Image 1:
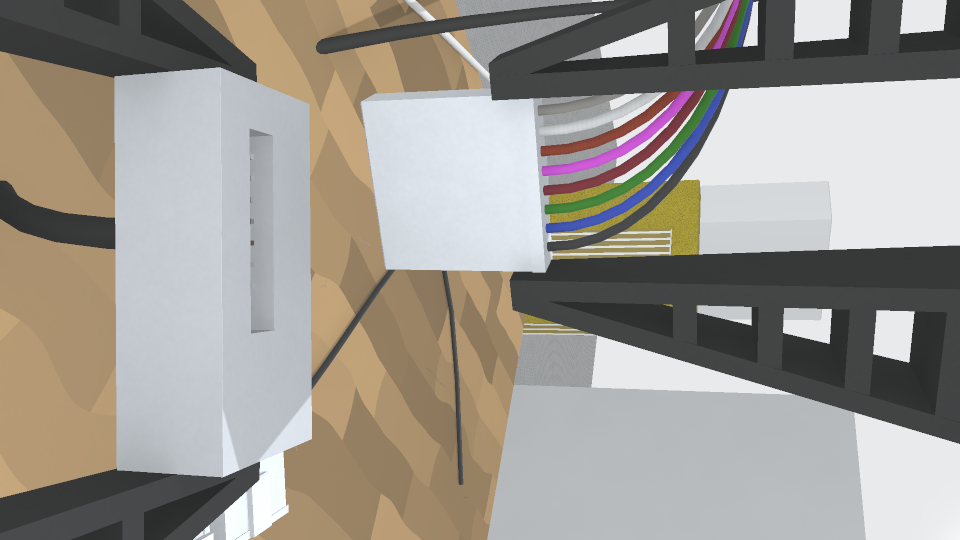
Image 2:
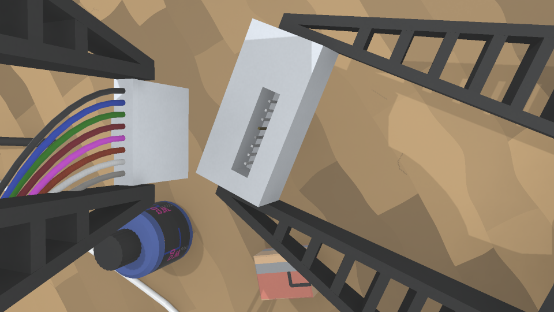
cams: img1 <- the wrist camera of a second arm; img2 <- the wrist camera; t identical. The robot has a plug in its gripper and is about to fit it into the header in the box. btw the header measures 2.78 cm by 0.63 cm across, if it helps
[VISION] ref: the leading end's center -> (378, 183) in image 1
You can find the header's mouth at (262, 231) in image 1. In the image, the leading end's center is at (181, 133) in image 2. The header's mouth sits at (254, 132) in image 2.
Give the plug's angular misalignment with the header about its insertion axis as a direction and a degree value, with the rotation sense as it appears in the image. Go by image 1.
anticlockwise 23 deg

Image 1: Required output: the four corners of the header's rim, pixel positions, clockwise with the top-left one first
(249, 128), (272, 135), (274, 330), (251, 333)

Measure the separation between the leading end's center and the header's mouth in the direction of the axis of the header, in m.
0.0099 m

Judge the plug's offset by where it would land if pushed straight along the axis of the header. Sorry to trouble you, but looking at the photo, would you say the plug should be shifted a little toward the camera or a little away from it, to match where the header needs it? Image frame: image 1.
toward

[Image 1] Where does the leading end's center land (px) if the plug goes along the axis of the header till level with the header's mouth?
(321, 185)

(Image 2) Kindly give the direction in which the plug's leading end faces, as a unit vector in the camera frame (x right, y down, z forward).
[0.39, -0.03, 0.92]

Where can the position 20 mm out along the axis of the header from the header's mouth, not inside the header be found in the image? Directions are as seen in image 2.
(222, 133)

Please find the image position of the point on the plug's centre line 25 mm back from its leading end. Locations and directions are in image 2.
(126, 132)

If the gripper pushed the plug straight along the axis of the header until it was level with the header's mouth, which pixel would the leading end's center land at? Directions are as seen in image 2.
(199, 133)

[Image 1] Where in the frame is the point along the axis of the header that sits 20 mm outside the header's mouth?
(397, 228)

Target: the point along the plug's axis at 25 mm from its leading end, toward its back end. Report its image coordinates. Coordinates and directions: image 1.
(535, 181)

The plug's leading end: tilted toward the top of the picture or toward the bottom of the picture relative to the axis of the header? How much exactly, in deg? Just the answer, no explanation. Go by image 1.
Up, 1°

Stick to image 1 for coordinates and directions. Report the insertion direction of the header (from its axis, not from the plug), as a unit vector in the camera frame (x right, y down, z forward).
[-0.96, 0.01, 0.27]
